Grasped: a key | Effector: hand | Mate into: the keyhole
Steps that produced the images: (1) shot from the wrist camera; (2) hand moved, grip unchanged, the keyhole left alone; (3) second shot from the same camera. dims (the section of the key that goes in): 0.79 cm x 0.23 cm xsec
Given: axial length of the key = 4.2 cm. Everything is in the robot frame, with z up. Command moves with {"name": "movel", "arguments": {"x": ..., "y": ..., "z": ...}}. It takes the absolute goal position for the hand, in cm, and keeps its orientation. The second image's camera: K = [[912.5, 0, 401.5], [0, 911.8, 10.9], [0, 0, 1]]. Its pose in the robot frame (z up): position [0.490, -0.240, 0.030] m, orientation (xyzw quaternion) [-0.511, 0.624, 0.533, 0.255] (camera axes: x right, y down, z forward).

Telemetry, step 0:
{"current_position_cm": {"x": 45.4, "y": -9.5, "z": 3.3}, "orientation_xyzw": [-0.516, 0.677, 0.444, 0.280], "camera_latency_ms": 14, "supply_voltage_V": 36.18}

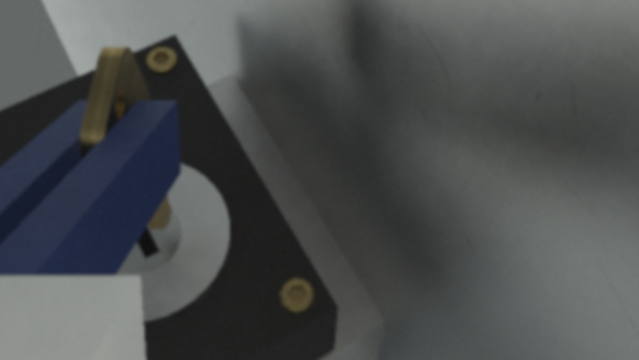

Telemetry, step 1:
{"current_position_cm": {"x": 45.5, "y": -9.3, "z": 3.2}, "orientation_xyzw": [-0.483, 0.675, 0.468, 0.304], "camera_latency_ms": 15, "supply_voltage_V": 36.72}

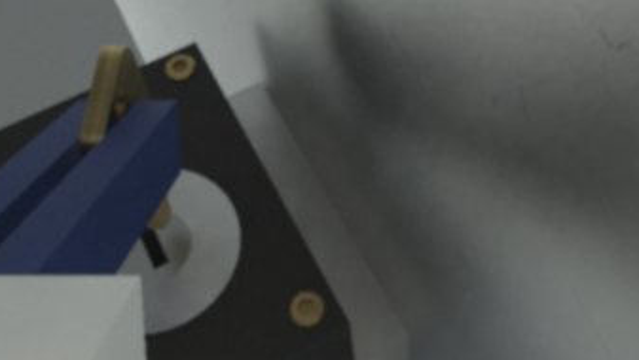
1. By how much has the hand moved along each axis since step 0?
{"x": 0.1, "y": 0.2, "z": -0.1}
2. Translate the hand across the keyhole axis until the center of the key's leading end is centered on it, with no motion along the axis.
{"name": "movel", "arguments": {"x": 45.4, "y": -9.4, "z": 3.6}}
